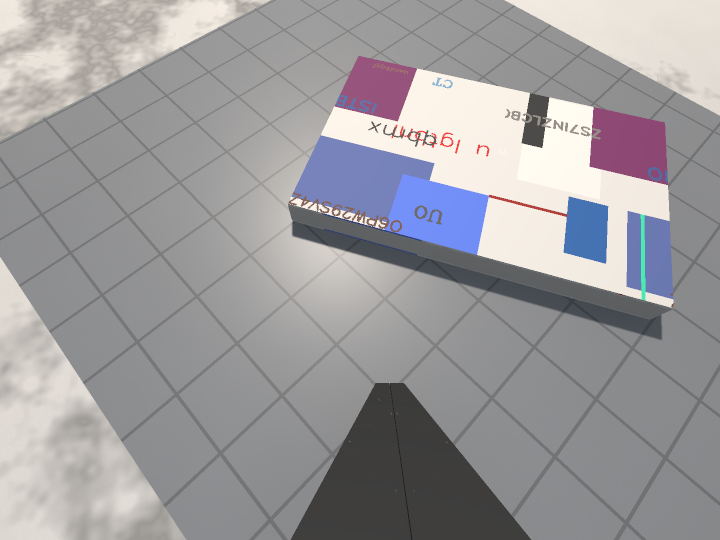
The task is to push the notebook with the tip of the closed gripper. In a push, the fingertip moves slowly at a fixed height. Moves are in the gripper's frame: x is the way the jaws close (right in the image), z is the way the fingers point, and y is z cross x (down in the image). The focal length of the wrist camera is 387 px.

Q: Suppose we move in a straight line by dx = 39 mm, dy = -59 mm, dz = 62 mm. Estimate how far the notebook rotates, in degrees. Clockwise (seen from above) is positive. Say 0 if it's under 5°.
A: 0
